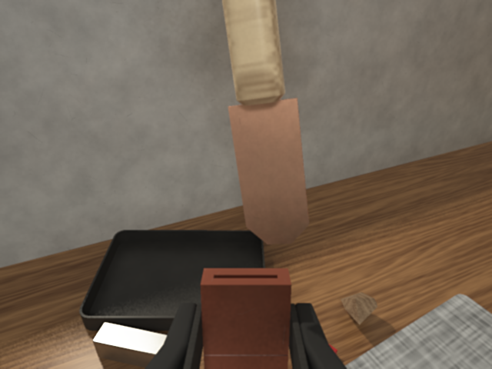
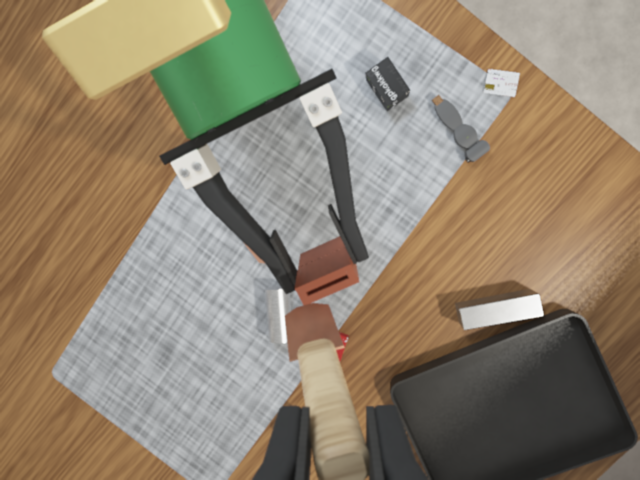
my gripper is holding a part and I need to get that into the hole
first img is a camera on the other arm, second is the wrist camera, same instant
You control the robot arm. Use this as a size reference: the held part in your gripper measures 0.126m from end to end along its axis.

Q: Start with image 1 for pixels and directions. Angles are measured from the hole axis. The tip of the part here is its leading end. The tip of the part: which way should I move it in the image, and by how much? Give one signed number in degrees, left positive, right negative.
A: 8°
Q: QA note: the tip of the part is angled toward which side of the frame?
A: Right
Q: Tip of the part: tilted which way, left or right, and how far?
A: 8° to the right
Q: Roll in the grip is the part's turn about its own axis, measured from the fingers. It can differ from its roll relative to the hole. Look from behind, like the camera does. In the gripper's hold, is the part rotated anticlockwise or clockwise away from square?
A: It's rotated anticlockwise by 11 degrees.
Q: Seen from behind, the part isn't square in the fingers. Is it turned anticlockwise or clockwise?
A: anticlockwise
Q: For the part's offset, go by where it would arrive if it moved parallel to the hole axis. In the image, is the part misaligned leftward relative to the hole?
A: No
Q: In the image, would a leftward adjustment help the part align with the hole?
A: Yes
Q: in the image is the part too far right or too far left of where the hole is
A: too far right
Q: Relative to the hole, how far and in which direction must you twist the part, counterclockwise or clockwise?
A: Twist it 13° counterclockwise.
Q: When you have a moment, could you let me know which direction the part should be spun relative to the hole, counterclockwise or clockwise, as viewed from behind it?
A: Counterclockwise
